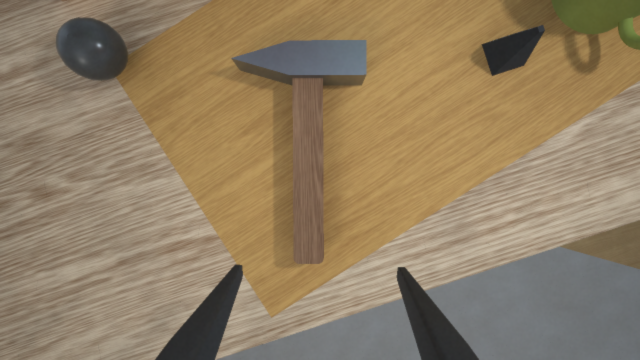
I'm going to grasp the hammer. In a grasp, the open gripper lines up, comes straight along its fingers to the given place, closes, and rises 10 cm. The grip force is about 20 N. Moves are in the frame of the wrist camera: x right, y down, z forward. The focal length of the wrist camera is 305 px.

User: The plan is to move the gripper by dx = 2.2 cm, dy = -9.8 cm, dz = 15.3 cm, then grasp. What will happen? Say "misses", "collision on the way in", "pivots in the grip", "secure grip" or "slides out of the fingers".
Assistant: collision on the way in
